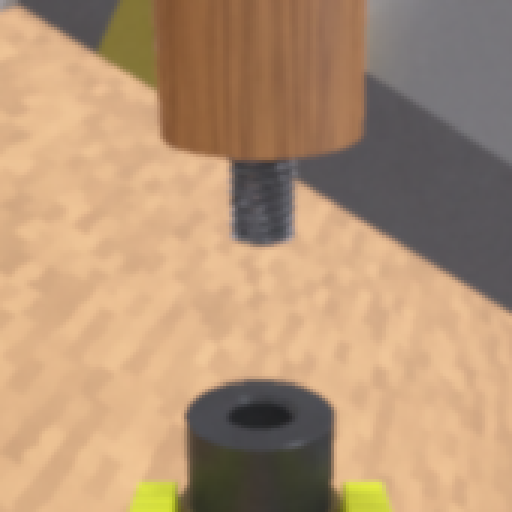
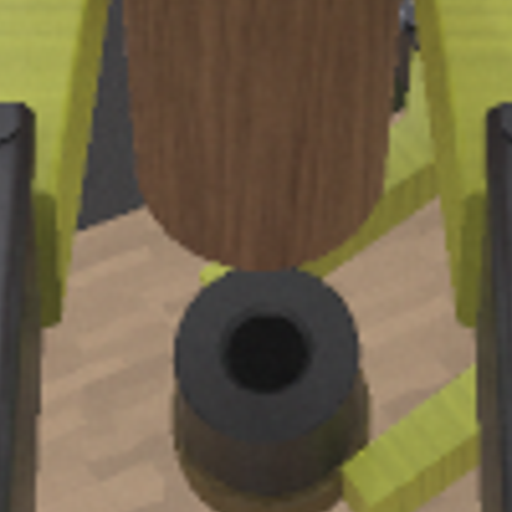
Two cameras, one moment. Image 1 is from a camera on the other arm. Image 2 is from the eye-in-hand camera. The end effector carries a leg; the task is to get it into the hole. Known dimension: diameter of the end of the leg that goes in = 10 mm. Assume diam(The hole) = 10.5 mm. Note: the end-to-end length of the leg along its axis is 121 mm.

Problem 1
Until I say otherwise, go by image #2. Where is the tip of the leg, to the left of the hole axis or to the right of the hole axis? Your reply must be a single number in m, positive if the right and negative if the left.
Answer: 0.000

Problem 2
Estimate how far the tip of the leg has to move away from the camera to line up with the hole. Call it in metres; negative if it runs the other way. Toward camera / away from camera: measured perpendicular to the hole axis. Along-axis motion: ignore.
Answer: -0.001
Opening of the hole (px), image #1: (260, 410)
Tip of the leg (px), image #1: (262, 236)
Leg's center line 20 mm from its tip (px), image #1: (260, 97)
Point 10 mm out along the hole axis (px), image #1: (260, 353)
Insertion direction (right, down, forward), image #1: [0.00, 0.89, 0.46]
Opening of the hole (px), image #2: (266, 348)
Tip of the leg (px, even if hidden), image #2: (261, 226)
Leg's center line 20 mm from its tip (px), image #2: (261, 131)
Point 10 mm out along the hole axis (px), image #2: (263, 311)
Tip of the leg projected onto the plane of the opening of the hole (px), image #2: (269, 342)
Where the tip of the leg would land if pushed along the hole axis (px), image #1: (262, 413)

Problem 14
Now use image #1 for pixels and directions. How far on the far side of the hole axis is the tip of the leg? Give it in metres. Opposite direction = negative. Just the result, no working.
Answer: -0.001
